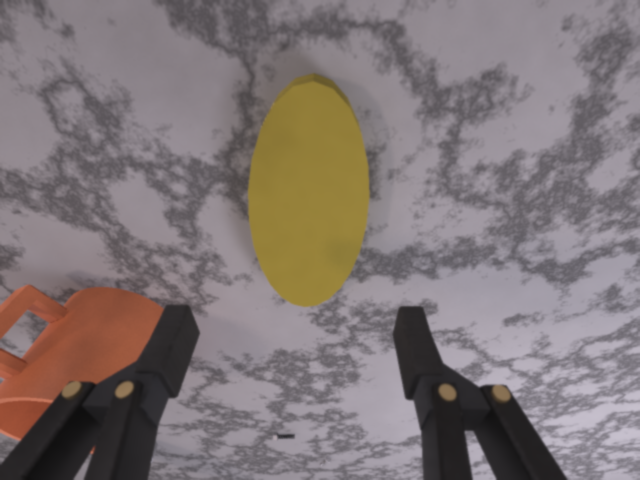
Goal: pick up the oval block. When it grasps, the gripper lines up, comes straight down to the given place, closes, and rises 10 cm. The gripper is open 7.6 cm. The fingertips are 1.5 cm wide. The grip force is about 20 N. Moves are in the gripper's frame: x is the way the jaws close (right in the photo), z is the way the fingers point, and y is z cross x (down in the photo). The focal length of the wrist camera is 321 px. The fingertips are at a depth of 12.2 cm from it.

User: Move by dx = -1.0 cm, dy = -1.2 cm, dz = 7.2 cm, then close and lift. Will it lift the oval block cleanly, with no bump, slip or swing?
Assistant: No.

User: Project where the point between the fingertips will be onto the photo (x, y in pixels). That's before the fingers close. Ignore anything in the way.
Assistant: (283, 195)

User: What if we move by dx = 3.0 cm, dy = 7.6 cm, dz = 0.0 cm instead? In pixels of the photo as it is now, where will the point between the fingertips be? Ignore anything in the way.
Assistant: (358, 409)

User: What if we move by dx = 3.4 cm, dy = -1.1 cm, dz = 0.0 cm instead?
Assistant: (389, 301)

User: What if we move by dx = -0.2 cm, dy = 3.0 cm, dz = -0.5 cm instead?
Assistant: (292, 373)
